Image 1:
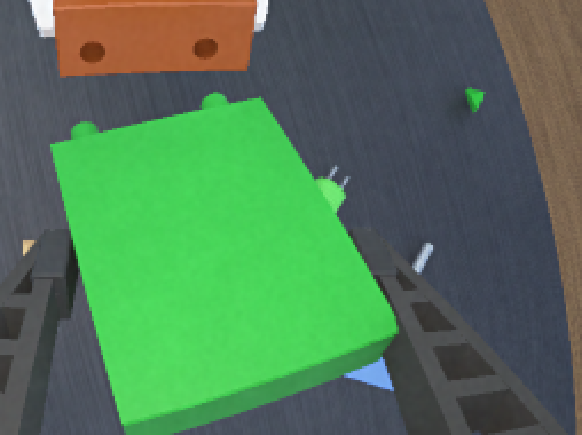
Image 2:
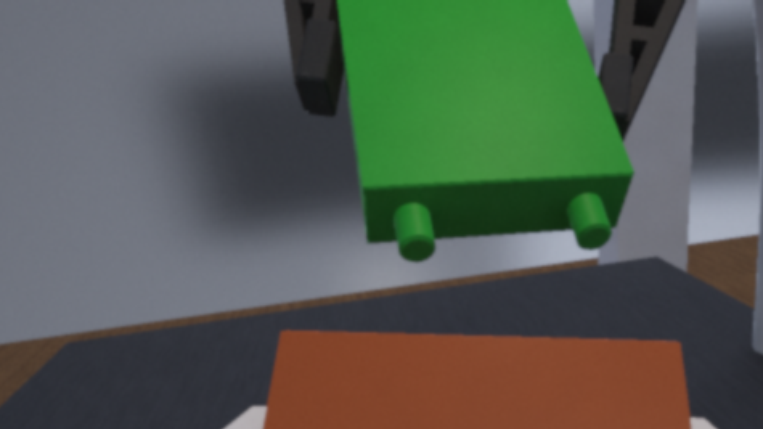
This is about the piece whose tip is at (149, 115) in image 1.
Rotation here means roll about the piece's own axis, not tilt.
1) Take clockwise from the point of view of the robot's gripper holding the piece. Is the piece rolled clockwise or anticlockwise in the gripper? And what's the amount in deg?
anticlockwise, 2°
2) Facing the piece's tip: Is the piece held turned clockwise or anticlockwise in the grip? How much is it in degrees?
clockwise, 2°
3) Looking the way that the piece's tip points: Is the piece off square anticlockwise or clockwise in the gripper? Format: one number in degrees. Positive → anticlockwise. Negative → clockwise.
2
